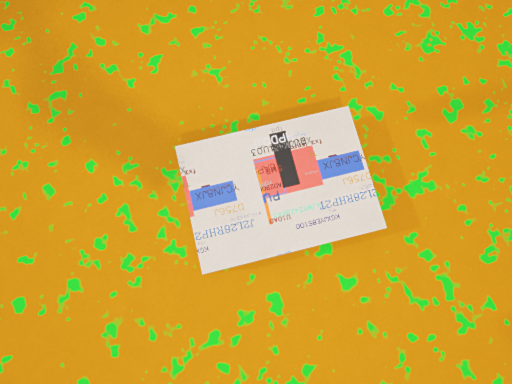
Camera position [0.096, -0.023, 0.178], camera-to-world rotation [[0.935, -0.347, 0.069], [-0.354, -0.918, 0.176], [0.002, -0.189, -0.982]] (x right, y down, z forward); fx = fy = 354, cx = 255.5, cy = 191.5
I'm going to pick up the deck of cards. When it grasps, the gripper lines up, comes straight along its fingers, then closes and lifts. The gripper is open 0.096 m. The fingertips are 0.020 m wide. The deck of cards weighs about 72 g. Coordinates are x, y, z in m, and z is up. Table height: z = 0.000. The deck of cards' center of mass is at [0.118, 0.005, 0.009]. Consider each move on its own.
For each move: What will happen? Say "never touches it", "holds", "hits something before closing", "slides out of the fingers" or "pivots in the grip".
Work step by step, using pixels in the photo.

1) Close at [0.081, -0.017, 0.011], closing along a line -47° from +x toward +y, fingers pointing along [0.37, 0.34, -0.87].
Open fingertips: [132, 214] and [314, 309]
Their height above the table: 0.011 m
Way in: clear.
The fingers overlap it by 0.010 m from their tips.
They meet a corner or a slope.
That's too steep for friction to hold.
Answer: slides out of the fingers

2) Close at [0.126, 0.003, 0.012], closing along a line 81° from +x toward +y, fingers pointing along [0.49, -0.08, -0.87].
Open fingertips: [272, 95] and [318, 287]
Their height above the table: 0.012 m
Way in: clear.
The fingers overlap it by 0.011 m from their tips.
Width at the pads: 0.060 m
Once gripped, the pads press on it head-on.
Weight: about 72 g
Center of mass: [277, 189]
The pads can hold that.
Answer: holds

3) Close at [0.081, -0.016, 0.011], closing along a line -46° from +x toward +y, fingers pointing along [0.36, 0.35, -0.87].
Open fingertips: [130, 215] and [316, 303]
Their height above the table: 0.011 m
Way in: clear.
The fingers overlap it by 0.009 m from their tips.
They meet a corner or a slope.
That's too steep for friction to hold.
Answer: slides out of the fingers
